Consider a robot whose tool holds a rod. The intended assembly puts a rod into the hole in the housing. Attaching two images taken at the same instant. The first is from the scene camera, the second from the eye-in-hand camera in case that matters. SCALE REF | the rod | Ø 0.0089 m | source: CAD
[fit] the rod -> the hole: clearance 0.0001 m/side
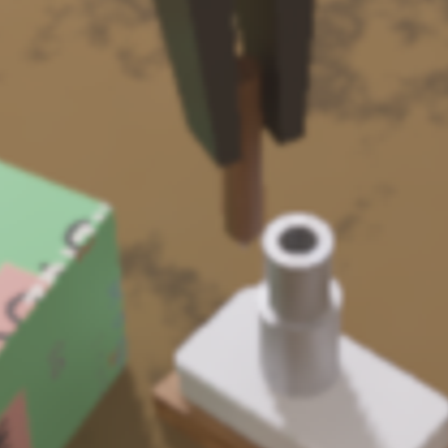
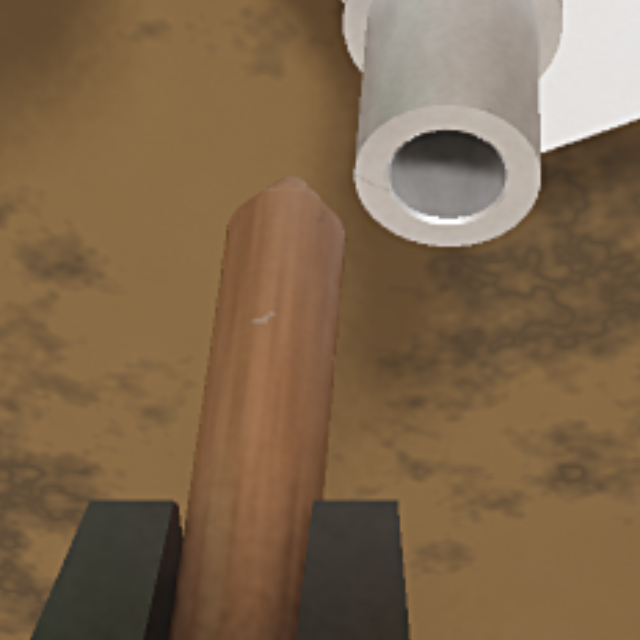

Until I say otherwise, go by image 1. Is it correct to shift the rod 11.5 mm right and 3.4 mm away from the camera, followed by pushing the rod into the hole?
Yes. It's already straight, so go ahead.
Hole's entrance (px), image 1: (298, 240)
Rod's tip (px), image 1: (244, 242)
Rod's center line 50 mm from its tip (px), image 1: (238, 75)
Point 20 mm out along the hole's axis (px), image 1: (297, 176)
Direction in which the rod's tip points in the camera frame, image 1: [0.05, 0.72, 0.69]
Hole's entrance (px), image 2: (447, 178)
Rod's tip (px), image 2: (291, 189)
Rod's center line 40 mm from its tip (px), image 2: (243, 614)
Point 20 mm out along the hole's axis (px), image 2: (441, 364)
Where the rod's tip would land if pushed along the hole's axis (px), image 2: (295, 159)
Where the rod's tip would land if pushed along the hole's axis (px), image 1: (245, 253)
